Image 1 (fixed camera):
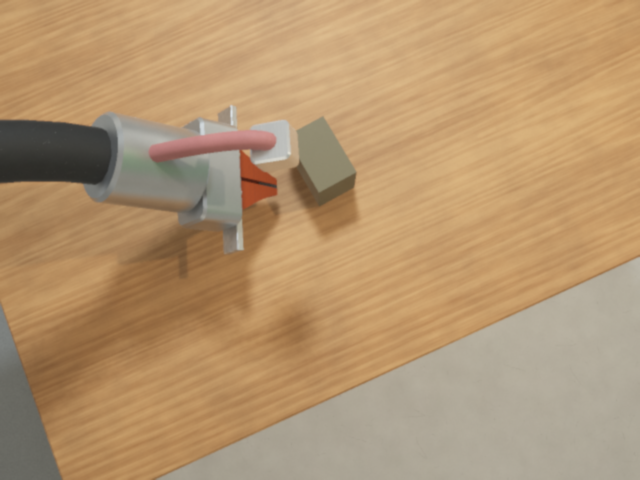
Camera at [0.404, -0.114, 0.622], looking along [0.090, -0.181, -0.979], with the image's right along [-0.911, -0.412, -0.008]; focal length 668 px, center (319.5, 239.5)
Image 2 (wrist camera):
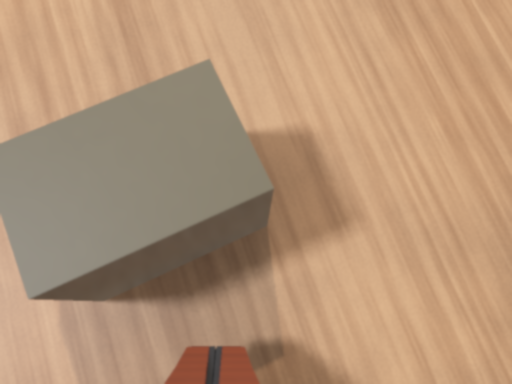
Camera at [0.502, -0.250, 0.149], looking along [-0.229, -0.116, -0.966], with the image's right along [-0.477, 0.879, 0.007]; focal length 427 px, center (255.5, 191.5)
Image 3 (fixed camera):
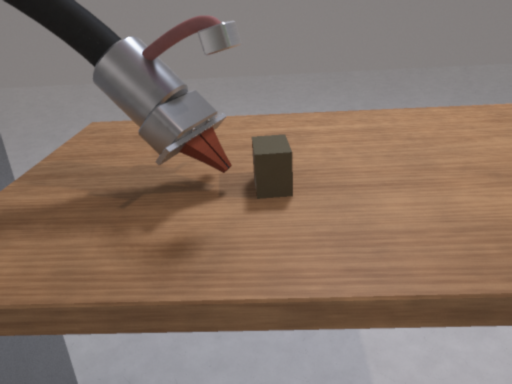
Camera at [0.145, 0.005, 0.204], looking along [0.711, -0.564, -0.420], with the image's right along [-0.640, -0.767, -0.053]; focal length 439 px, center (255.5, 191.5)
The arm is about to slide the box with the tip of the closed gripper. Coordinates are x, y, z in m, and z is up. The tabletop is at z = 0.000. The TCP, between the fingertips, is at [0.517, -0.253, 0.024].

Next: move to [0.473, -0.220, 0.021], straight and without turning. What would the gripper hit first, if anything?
Nothing

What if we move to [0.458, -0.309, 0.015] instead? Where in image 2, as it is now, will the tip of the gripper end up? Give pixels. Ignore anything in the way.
[161, 104]

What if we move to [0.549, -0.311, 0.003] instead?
[15, 347]

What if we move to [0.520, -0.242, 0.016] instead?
[245, 374]
